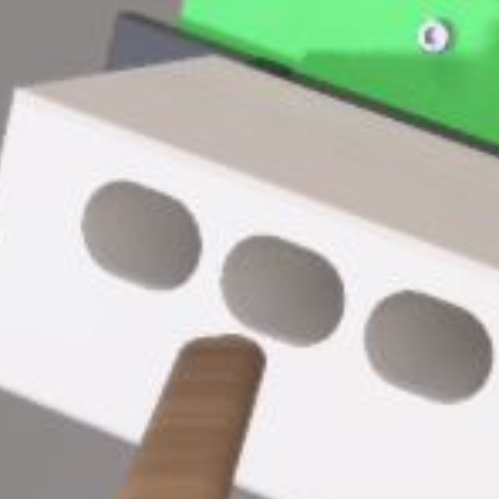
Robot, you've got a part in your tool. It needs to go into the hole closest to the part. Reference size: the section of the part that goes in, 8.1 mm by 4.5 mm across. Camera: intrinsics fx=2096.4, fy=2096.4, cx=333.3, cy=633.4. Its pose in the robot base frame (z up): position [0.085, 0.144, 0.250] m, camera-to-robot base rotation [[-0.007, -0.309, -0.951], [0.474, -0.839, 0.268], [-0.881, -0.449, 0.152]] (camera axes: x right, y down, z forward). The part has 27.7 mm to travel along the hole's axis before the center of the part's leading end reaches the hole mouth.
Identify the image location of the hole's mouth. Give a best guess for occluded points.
(282, 290)

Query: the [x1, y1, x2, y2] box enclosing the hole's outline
[220, 234, 345, 346]

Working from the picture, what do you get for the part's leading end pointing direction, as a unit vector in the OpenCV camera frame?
[0.05, -0.40, 0.92]

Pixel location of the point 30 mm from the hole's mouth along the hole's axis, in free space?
(161, 345)

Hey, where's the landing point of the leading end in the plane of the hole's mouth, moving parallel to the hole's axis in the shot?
(330, 297)

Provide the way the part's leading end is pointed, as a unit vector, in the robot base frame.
[-0.75, 0.60, 0.27]

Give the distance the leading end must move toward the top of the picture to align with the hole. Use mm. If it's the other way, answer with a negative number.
+3

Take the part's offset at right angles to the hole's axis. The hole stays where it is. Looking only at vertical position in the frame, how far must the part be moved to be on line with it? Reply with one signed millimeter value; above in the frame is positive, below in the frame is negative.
+3 mm

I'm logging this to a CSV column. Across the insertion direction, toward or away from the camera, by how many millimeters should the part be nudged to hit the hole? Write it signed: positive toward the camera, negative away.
-5

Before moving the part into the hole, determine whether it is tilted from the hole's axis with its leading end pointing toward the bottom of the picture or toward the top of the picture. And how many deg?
11 degrees up

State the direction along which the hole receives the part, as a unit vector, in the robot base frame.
[-0.75, 0.66, -0.03]

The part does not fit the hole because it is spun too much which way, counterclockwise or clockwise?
counterclockwise

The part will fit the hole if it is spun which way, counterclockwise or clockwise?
clockwise

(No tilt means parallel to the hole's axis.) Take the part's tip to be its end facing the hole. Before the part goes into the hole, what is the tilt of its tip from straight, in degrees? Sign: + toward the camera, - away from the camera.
-14°

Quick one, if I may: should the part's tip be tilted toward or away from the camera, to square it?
Toward
